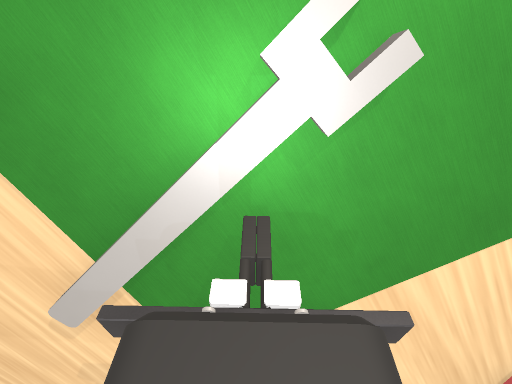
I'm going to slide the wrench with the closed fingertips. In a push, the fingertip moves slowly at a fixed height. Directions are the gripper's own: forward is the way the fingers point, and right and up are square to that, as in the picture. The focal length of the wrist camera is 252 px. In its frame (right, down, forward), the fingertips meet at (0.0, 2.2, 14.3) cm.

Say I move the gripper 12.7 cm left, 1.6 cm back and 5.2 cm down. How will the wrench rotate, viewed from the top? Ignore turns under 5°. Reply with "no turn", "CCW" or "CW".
CW
